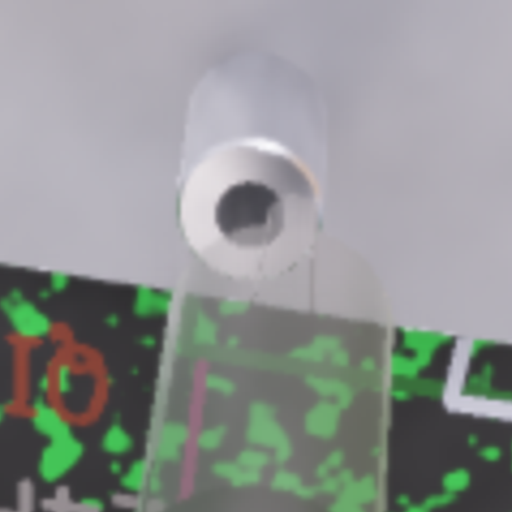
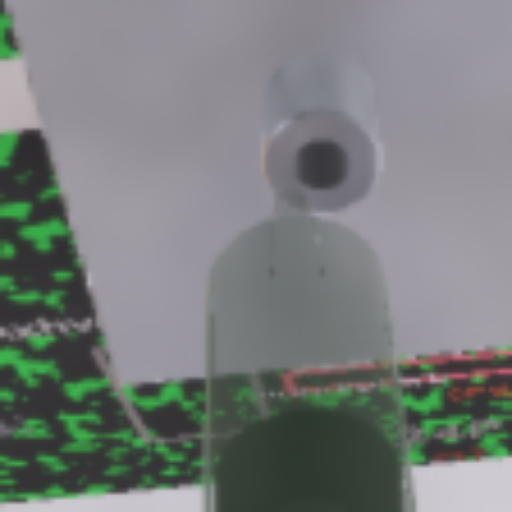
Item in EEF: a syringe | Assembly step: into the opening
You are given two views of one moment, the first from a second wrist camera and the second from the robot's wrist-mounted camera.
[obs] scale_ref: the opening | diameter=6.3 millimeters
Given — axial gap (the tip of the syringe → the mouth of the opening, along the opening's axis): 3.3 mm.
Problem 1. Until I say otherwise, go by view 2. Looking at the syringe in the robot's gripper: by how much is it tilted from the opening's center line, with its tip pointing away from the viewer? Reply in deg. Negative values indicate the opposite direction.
-1

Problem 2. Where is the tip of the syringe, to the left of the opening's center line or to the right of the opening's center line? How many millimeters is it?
3 mm left

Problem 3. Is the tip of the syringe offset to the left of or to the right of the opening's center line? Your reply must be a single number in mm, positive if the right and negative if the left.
-3

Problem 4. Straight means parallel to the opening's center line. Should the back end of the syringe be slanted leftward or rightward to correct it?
It should be slanted leftward.

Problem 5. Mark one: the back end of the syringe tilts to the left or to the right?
right

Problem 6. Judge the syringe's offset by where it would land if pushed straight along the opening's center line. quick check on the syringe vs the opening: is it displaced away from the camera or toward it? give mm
away from the camera, 3 mm

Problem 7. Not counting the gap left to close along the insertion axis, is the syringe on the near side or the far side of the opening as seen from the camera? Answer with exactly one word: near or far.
far
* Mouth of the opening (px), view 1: [249, 215]
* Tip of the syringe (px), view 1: [292, 218]
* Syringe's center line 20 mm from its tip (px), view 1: [275, 377]
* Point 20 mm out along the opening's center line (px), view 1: [236, 374]
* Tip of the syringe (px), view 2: [292, 206]
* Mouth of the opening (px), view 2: [321, 165]
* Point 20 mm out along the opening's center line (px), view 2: [325, 278]
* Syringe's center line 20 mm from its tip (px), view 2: [299, 326]
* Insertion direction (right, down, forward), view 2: [-0.02, -0.72, 0.70]
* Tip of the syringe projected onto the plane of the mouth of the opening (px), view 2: [292, 189]
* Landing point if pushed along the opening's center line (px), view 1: [294, 193]

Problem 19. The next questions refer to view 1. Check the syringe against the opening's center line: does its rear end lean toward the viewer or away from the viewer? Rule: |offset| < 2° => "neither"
neither

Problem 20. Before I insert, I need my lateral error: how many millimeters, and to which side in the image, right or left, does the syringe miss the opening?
4 mm, right

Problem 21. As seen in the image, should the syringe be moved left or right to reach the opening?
Left

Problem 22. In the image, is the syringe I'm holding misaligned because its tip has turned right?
Yes

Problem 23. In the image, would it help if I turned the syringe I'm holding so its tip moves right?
No
